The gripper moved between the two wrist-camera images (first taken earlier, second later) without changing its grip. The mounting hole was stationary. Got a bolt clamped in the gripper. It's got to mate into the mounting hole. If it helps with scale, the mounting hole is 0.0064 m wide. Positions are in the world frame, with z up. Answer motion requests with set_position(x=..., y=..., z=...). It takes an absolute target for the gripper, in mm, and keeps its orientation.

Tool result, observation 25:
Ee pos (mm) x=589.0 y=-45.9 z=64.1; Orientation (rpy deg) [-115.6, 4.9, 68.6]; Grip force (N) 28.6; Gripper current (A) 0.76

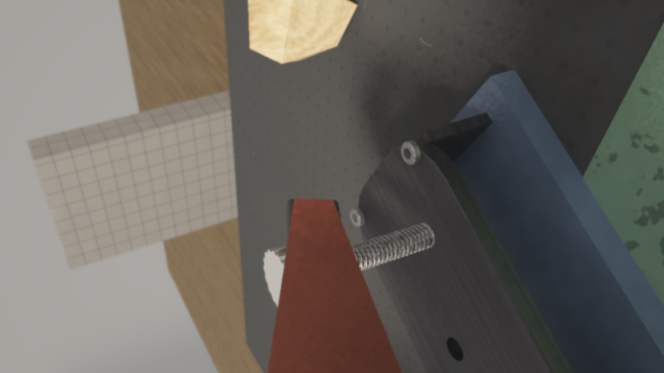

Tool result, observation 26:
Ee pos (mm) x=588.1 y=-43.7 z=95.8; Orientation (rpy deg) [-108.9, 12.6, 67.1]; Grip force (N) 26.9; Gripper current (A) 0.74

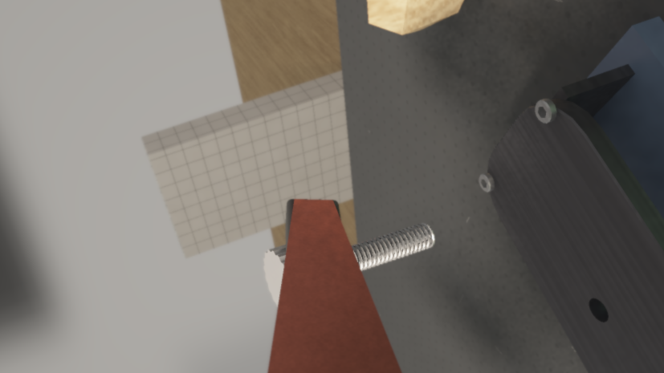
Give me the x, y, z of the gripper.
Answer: x=588.1 y=-43.7 z=95.8
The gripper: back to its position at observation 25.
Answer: set_position(x=589.0, y=-45.9, z=64.1)
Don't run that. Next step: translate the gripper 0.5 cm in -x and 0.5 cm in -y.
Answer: set_position(x=583.1, y=-48.7, z=95.8)
